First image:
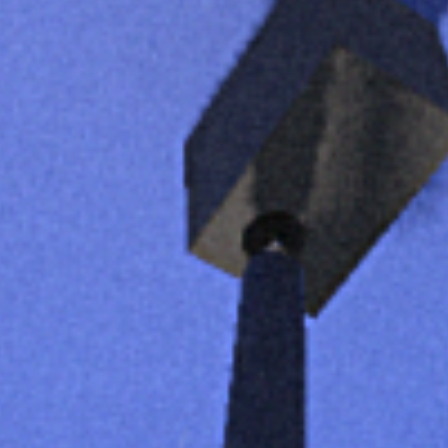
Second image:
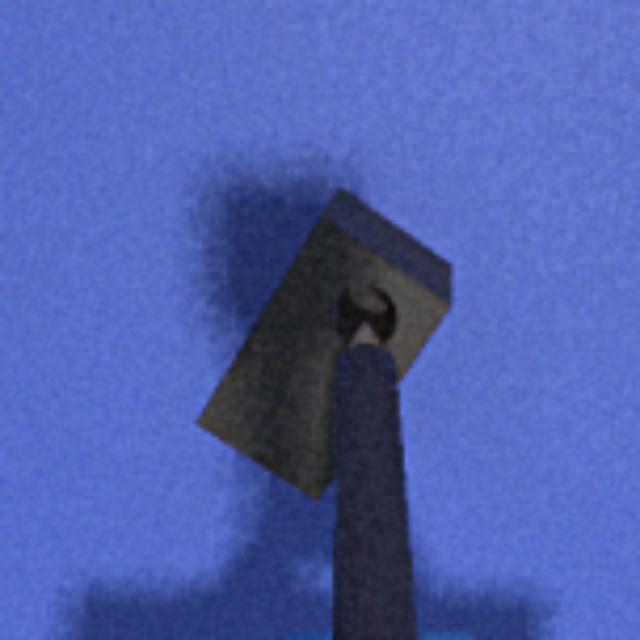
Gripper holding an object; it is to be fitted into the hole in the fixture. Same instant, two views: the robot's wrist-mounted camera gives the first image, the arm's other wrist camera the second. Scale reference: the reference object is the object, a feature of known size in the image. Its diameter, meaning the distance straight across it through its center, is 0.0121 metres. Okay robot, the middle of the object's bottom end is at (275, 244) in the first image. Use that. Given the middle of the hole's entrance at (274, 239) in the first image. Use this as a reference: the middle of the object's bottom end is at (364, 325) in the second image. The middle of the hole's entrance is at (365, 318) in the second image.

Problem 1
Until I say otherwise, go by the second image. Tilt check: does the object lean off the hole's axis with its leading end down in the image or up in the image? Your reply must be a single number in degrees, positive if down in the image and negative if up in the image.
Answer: -13

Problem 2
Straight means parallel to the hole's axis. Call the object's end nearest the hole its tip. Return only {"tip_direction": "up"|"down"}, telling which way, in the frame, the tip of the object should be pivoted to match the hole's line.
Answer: {"tip_direction": "down"}

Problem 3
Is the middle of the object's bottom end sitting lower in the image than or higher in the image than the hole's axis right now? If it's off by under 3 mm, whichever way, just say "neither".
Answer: neither

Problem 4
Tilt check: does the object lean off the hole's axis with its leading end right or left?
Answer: Left

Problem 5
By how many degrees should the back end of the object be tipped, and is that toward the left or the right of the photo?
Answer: 5°, toward the left.
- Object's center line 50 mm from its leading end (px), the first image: (269, 347)
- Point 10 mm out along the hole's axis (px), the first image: (277, 267)
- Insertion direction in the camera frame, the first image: [-0.03, -0.69, 0.73]
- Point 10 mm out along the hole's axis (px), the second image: (362, 329)
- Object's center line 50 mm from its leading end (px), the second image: (369, 452)
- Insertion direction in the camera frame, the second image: [0.08, -0.45, 0.89]
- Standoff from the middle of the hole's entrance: 2.9 mm
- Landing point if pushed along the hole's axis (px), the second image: (365, 322)
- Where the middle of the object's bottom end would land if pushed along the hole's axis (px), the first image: (274, 236)

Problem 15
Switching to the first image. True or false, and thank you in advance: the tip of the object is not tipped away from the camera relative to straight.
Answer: False

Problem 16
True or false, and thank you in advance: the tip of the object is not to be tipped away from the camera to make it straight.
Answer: True
